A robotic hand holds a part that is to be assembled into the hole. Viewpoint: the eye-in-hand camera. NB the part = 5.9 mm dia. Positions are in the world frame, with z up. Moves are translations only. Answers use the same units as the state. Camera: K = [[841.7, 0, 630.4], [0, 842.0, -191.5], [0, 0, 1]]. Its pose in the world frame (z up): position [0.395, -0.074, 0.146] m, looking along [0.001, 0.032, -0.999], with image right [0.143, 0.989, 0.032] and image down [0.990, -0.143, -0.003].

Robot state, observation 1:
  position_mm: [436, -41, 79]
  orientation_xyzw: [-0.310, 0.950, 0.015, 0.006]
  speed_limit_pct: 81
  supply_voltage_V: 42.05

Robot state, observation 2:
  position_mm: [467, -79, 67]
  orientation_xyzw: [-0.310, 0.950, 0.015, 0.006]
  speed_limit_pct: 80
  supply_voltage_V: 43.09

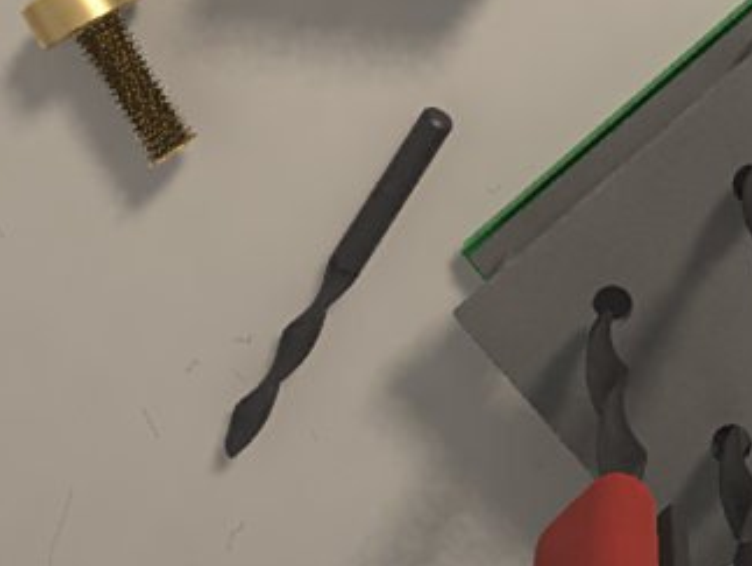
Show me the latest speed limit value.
80%
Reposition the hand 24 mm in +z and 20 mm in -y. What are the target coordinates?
[467, -99, 91]
